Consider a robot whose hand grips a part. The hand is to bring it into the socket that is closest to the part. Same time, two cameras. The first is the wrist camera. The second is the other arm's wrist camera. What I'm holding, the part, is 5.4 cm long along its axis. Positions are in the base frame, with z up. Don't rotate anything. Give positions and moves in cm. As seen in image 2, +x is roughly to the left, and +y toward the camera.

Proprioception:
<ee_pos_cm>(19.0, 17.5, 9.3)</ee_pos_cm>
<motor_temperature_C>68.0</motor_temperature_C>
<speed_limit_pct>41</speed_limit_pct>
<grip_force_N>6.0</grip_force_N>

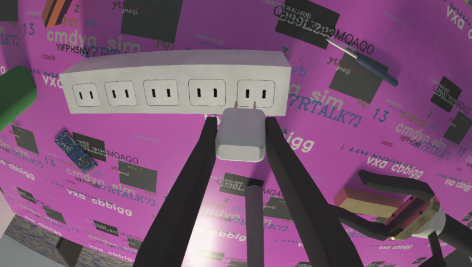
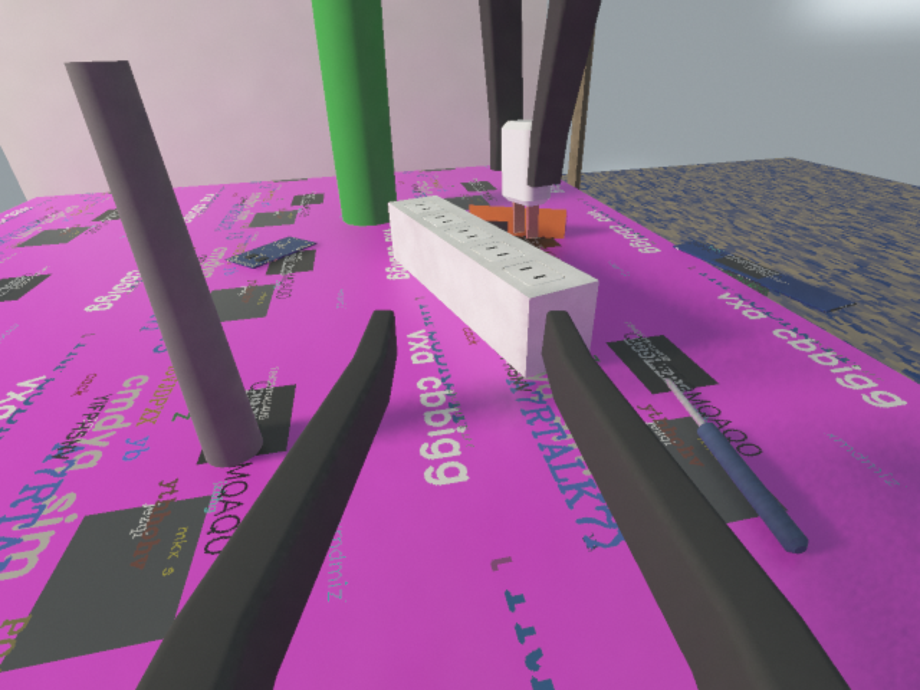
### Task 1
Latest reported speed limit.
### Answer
41%
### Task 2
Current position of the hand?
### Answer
(19.0, 17.5, 9.3)
